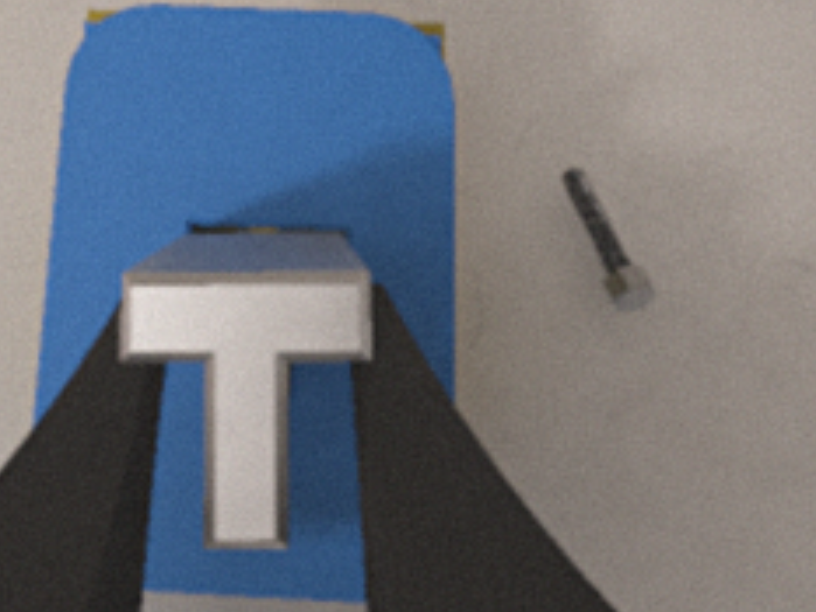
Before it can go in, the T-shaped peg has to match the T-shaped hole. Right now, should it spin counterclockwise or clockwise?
clockwise
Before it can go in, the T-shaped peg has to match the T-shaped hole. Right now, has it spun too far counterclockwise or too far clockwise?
counterclockwise
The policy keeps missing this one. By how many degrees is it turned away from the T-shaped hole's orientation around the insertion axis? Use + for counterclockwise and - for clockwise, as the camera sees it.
3°
